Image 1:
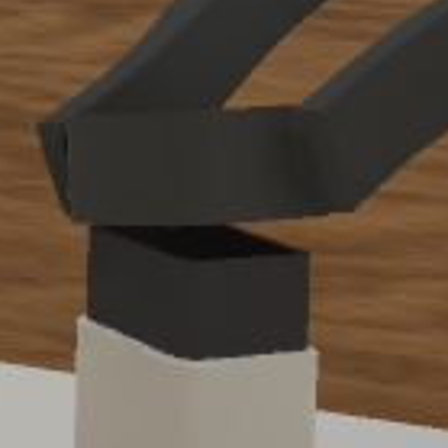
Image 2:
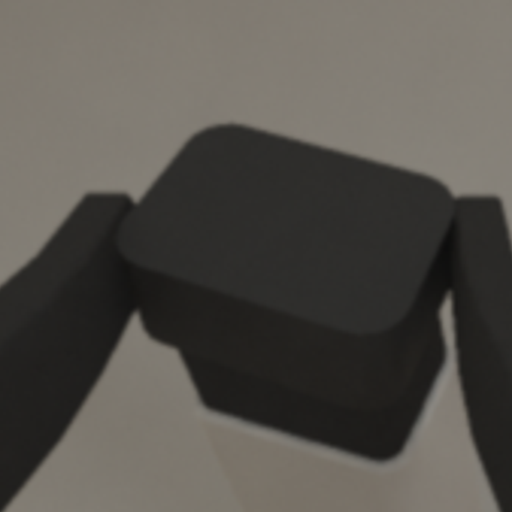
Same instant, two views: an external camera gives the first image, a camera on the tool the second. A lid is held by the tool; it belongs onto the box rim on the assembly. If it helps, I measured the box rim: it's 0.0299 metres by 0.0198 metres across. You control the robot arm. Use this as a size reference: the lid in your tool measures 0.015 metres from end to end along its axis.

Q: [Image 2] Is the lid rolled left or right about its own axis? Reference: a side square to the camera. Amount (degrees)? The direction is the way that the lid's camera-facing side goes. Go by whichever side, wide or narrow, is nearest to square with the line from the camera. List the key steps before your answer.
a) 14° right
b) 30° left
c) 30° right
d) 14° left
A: Across its leading end, its midline runs from (176, 259) to (428, 339)
Square to the camera, that would run from (156, 316) to (434, 281)
So it's rolled about 30° left
So: b
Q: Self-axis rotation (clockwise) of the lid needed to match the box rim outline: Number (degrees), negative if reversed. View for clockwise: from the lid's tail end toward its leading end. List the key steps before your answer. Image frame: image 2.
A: Across its leading end, its midline runs from (176, 259) to (428, 339)
Matched to the box rim, that would run from (178, 256) to (427, 343)
So it's rolled about 2° counterclockwise
So: +2
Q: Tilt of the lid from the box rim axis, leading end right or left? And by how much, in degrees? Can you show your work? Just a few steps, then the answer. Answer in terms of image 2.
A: Leading end at (298, 298)
10 mm back along its center line: (292, 244)
If it were straight, that would be at (280, 241)
The difference has a component of 10.4 px right
At about 8.66 px/mm, that's 10.4 / 8.66 = 1.2 mm
Its tail end leans asin(1.2 / 10) = 7° that way, so its leading end points left
So: left, 7°
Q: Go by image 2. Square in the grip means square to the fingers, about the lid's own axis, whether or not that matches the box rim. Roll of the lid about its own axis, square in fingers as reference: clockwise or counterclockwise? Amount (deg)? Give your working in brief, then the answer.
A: Across its leading end, its midline runs from (176, 259) to (428, 339)
Square in the fingers, that would run from (158, 297) to (437, 299)
So it's rolled about 21° clockwise
So: clockwise, 21°
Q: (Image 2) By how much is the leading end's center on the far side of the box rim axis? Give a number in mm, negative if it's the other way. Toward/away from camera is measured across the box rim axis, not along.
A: +0.3
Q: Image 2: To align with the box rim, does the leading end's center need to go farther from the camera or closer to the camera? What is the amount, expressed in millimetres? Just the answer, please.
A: closer, 0.3 mm
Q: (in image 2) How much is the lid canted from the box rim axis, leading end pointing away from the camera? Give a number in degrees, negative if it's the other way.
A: +6
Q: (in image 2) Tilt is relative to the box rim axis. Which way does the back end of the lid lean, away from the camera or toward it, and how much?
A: Toward the camera, 6 degrees.
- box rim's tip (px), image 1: (196, 239)
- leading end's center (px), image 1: (198, 219)
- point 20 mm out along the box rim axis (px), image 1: (200, 91)
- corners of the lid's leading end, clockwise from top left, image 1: (57, 223), (207, 212), (346, 215), (188, 227)
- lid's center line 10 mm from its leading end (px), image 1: (194, 144)
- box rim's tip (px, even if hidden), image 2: (305, 313)
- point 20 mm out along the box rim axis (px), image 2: (269, 197)
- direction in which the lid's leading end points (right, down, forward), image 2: [-0.02, 0.71, 0.70]
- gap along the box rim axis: 2.8 mm
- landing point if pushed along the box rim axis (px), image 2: (302, 312)
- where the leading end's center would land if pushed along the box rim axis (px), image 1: (197, 240)
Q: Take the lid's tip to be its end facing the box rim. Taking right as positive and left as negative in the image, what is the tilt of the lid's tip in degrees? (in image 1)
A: 5°
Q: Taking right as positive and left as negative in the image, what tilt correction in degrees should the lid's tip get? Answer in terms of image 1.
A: -5°
